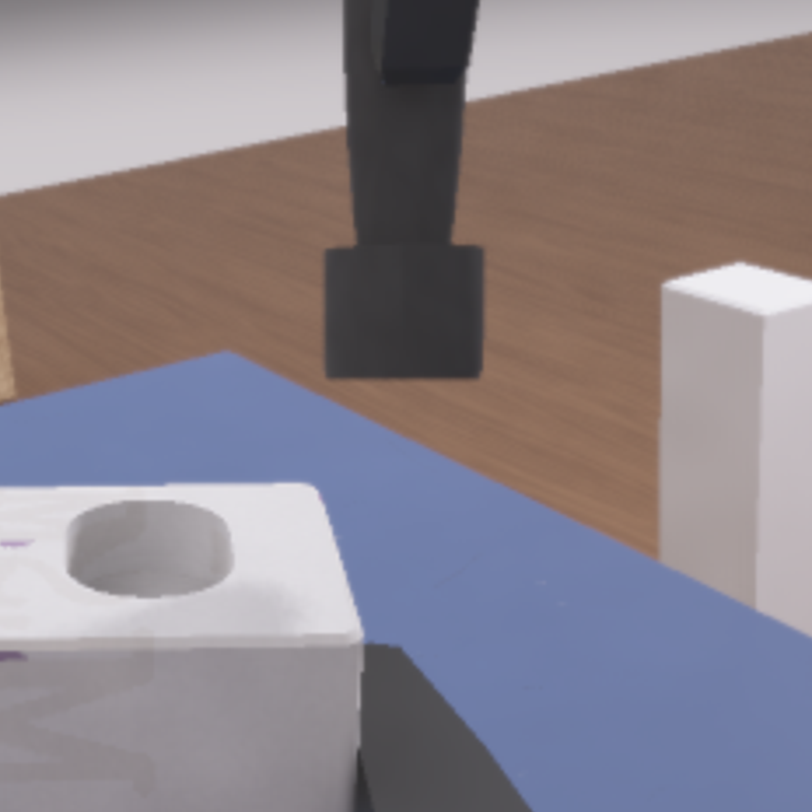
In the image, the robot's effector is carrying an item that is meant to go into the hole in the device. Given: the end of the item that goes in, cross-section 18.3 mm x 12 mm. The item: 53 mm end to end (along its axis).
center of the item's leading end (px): (402, 379)
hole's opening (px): (148, 545)
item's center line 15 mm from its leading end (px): (405, 182)
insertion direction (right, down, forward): [0.02, 0.92, 0.40]
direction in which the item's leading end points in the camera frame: [0.01, 1.00, 0.09]
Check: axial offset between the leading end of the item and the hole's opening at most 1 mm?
no
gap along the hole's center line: 14.3 mm
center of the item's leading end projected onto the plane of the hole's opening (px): (393, 548)
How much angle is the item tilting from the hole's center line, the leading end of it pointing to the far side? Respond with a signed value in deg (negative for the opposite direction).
-18
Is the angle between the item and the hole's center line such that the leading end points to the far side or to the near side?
near side
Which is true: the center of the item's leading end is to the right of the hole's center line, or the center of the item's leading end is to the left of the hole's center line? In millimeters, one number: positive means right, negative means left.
19.8
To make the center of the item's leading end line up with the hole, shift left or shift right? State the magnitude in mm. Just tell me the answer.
left, 19.8 mm
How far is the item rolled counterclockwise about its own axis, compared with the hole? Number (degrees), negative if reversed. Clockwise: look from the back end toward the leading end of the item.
-10
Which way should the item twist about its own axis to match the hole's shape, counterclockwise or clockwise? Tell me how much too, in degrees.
counterclockwise, 10°
